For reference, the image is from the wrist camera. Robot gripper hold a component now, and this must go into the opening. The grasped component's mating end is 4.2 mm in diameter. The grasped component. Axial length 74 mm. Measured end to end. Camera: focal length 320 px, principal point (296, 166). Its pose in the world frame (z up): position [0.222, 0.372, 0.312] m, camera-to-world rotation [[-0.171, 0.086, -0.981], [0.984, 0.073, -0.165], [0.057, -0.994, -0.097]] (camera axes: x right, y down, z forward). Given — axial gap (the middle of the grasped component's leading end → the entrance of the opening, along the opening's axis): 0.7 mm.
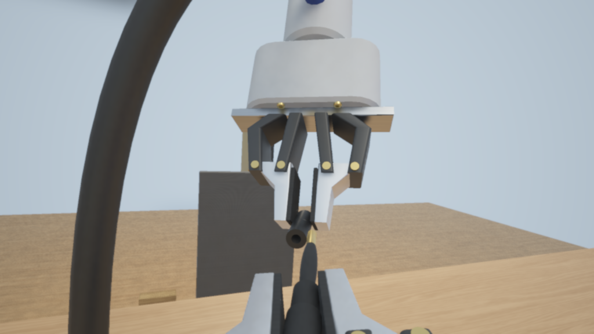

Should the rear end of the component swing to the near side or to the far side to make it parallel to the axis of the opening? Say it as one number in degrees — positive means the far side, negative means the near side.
-1
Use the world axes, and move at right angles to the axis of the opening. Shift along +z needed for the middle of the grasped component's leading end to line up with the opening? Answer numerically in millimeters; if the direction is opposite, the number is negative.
-3.9
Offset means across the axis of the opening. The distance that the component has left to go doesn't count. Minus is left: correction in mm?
-6.3 mm
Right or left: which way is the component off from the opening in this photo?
It's off to the right.
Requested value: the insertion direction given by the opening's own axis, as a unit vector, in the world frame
[-0.99, 0.00, 0.12]
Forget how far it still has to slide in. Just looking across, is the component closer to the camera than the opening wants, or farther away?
closer
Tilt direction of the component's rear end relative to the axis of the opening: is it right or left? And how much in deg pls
6 degrees right
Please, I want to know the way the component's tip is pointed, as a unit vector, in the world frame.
[-0.98, -0.09, 0.16]
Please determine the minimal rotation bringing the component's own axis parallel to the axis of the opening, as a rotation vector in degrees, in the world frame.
[-1, -2, -5]
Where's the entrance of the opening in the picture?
(296, 239)
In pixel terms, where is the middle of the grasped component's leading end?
(312, 233)
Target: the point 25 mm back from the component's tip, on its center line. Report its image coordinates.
(309, 261)
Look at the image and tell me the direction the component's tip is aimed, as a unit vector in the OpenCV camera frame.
[0.09, -0.25, 0.96]
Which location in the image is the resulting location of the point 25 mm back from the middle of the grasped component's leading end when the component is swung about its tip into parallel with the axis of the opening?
(303, 258)
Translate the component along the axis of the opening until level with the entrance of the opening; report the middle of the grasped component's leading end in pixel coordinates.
(312, 233)
